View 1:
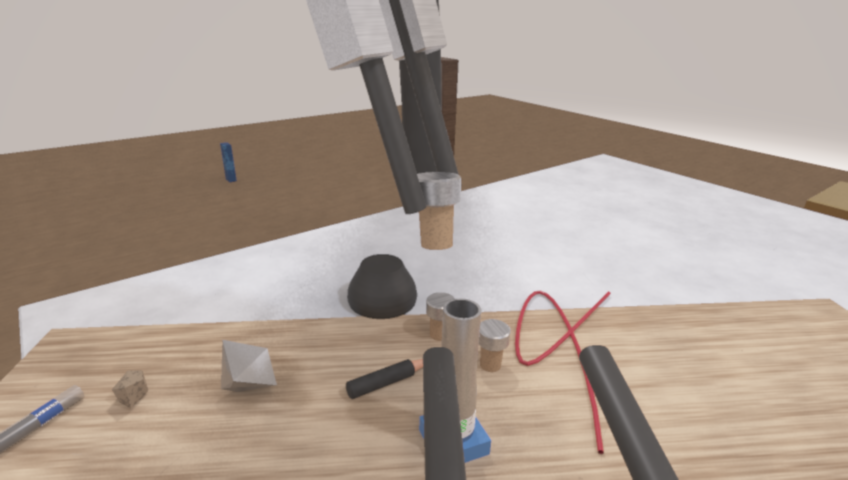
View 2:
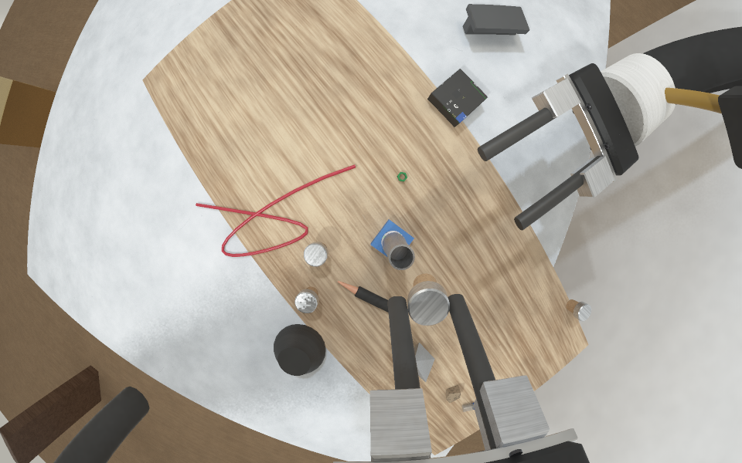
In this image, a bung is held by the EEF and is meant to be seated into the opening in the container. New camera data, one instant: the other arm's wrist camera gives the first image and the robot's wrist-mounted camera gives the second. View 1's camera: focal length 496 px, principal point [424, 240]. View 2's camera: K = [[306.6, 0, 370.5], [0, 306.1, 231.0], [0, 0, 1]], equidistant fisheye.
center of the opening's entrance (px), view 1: [462, 308]
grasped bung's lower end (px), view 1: [436, 245]
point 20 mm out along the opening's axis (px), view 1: [464, 276]
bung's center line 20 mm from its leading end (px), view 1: [436, 205]
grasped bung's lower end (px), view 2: [424, 284]
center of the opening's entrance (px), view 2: [401, 257]
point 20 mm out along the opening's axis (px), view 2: [404, 262]
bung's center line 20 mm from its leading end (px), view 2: [427, 297]
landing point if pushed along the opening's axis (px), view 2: [415, 270]
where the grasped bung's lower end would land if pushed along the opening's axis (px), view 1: [434, 312]
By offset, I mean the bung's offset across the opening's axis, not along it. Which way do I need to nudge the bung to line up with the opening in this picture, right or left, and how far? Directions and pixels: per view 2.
Left, 11.2 mm
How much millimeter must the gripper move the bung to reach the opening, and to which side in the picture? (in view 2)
11.2 mm to the left
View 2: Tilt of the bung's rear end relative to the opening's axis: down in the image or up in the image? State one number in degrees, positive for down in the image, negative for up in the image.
+7
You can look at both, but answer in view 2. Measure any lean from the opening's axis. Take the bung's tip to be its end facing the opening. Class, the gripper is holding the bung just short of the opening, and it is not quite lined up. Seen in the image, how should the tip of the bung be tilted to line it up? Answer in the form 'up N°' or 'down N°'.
down 7°
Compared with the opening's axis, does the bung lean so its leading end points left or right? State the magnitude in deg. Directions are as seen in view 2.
6° right
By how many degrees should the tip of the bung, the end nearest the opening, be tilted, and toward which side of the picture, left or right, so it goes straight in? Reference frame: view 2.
6° to the left
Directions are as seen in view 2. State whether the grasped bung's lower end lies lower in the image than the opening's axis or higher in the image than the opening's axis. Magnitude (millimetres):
10.7 mm lower
